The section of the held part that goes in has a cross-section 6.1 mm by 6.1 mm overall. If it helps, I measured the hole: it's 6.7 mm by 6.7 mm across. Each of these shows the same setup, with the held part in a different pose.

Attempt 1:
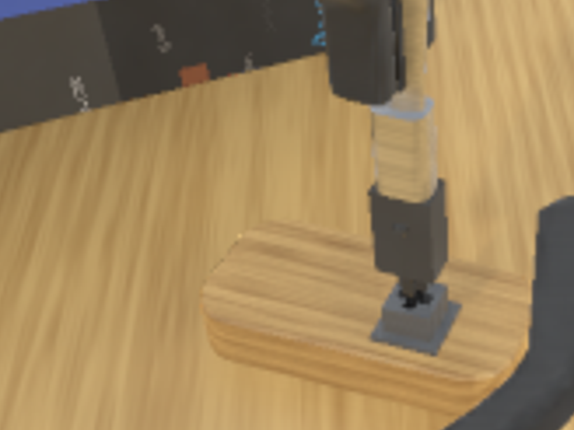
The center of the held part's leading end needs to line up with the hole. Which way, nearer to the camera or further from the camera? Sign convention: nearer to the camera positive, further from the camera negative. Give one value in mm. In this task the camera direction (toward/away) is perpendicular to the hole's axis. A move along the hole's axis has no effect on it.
0.0
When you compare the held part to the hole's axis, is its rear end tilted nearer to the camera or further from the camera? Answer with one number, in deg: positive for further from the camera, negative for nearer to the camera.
0
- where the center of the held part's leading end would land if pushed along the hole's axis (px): (414, 296)
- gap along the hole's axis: 3.0 mm

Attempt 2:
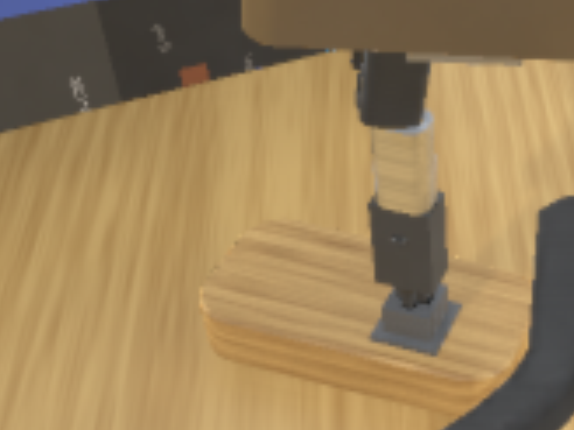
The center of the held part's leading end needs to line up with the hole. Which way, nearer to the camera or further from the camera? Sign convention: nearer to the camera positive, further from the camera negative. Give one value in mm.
-0.1
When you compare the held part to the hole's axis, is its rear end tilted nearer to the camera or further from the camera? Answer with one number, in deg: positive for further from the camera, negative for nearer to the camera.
0
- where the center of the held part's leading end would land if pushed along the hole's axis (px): (413, 297)
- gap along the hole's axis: 0.2 mm

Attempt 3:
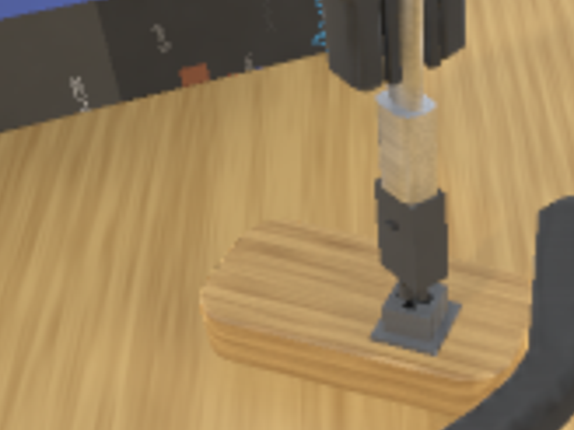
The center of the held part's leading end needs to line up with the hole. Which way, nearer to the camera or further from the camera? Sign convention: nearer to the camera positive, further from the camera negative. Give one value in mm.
0.1
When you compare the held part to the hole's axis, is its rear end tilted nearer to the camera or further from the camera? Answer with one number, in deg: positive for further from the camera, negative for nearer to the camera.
5
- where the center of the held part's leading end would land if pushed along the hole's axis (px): (415, 295)
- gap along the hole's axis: 0.8 mm

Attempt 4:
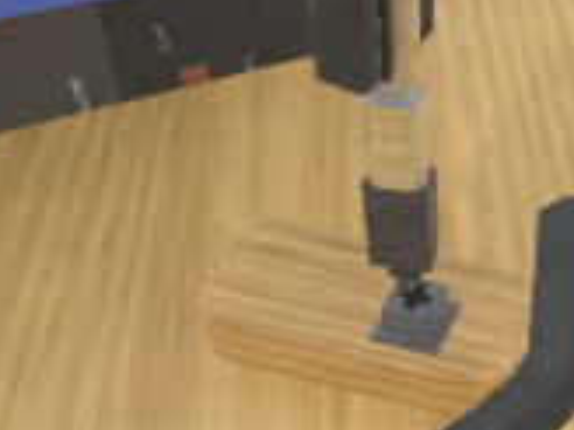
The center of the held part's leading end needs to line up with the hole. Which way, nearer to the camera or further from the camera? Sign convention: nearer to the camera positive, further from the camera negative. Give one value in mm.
0.7
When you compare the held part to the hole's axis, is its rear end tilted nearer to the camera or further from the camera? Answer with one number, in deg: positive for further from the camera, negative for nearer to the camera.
0
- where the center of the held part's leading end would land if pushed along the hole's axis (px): (408, 294)
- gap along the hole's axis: 4.8 mm

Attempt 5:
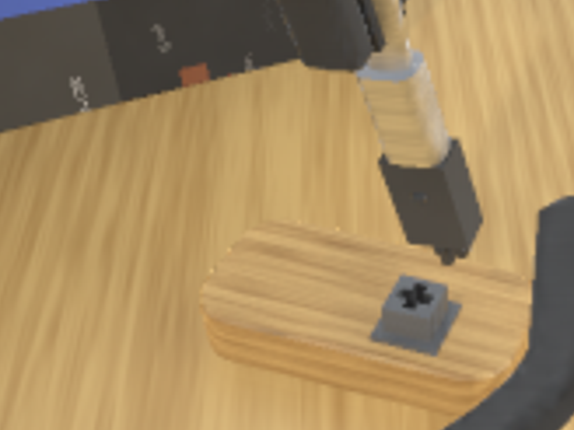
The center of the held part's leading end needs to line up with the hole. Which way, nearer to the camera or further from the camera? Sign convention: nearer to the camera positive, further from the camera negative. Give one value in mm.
-9.1
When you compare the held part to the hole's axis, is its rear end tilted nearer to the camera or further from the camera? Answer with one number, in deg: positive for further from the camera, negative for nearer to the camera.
-2
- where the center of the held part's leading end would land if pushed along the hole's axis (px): (456, 327)
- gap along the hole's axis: 19.7 mm

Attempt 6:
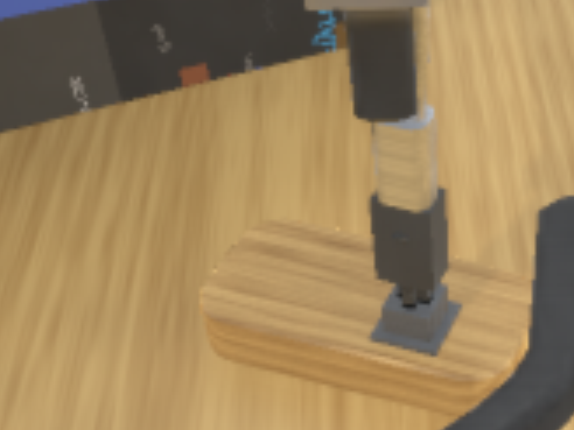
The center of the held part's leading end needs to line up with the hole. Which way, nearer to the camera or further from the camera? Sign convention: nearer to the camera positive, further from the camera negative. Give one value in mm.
-0.3
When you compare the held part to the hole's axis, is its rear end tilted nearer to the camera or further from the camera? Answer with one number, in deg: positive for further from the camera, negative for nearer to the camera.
0
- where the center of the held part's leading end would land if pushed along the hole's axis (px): (414, 297)
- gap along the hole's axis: 1.0 mm

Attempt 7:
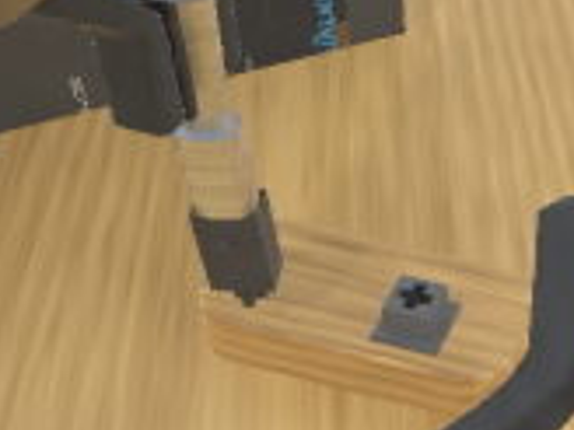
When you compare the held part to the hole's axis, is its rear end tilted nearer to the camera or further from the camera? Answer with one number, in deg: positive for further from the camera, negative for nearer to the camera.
-4
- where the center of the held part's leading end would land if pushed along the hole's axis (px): (253, 297)
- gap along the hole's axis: 0.4 mm

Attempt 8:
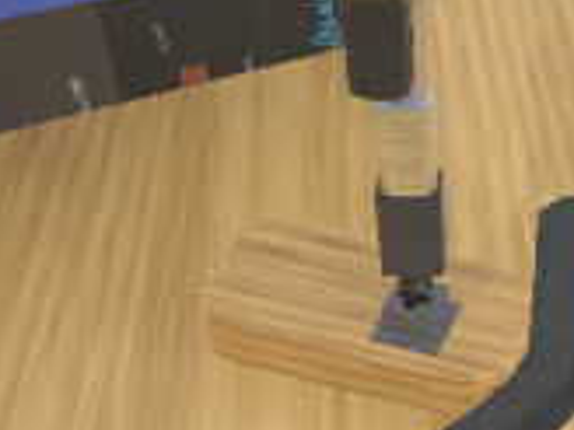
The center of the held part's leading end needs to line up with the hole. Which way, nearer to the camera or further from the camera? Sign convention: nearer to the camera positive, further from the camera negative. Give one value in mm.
1.1
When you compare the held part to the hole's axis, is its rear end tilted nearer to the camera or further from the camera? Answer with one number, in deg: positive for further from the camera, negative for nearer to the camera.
2
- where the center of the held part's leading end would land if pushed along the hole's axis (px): (417, 291)
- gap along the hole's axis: 2.0 mm
